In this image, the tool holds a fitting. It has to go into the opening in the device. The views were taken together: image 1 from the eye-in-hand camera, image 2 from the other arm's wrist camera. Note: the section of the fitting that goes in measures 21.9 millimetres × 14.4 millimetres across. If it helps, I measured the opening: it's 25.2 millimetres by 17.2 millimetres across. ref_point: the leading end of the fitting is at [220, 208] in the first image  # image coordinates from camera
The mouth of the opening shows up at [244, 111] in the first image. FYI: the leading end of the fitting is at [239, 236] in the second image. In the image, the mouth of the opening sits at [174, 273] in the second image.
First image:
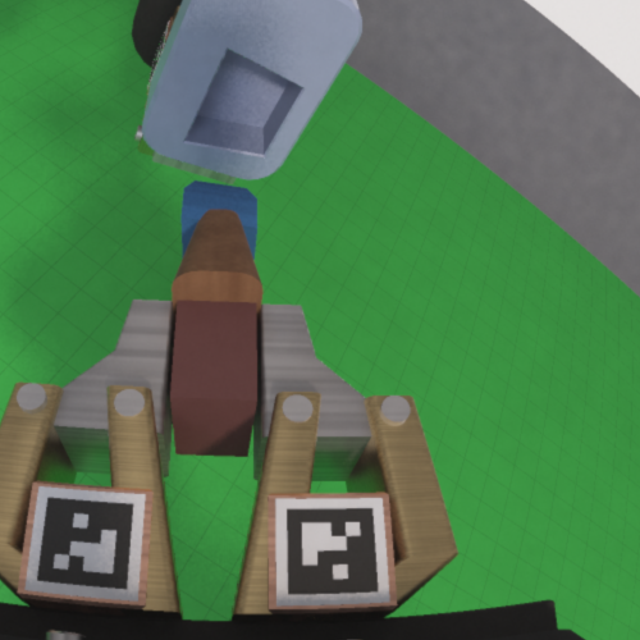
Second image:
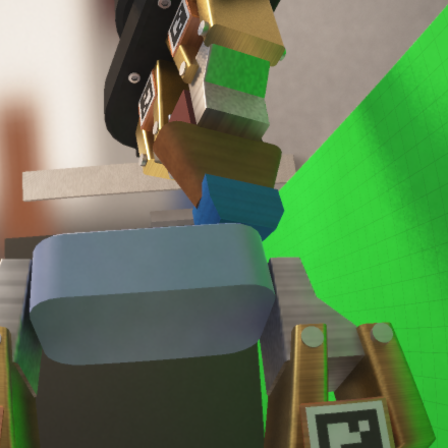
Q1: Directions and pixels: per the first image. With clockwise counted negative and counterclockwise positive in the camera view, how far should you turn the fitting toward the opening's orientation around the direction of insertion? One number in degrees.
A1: -19°

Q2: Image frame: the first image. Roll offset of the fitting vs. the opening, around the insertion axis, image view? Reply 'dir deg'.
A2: ccw 19

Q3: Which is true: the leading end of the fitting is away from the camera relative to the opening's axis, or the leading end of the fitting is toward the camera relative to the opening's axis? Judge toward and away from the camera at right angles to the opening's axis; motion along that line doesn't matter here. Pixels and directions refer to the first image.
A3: away
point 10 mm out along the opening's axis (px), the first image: [244, 142]
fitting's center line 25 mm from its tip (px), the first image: [216, 305]
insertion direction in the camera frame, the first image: [0.03, -0.78, 0.63]
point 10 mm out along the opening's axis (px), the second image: [170, 239]
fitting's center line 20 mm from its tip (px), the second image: [226, 181]
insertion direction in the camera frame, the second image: [0.08, 0.79, -0.60]
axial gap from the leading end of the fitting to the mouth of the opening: 11.0 mm
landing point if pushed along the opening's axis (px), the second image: [247, 272]
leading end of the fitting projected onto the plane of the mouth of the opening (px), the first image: [221, 173]

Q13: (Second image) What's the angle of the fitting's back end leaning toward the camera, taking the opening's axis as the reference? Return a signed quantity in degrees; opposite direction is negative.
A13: -1
